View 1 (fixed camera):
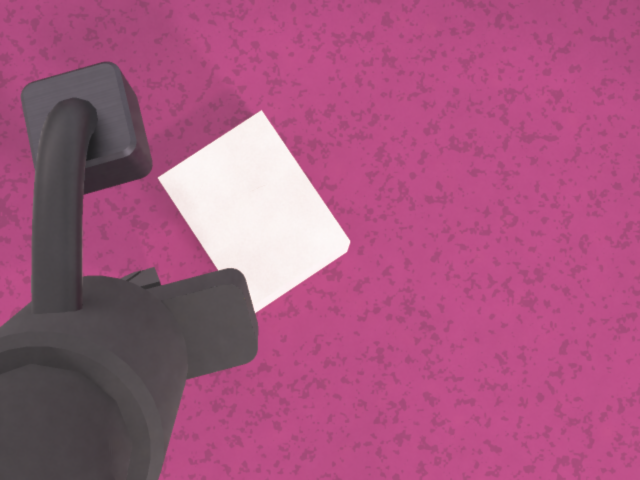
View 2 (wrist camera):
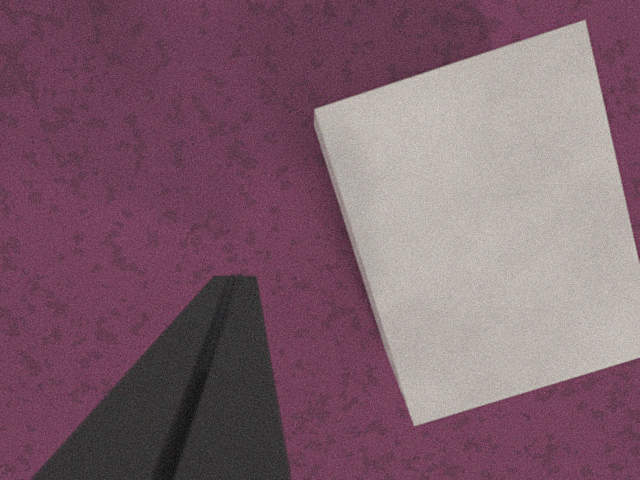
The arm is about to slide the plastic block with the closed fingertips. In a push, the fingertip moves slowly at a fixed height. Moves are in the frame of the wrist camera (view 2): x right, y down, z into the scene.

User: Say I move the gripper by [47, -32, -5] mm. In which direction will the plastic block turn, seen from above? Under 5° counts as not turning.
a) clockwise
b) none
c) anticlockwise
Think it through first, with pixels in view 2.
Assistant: The push goes from [237, 299] to [422, 171].
In view 2, it goes mostly right.
The center of mass is at [461, 222]. Projected to the push's height, it's at [472, 226].
The push's line passes above the center of mass.
Pushing right, above the center of mass, turns it clockwise.
Answer: a

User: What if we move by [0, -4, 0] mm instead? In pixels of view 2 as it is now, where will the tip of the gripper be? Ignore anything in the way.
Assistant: [237, 283]

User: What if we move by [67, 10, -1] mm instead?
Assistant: [501, 337]
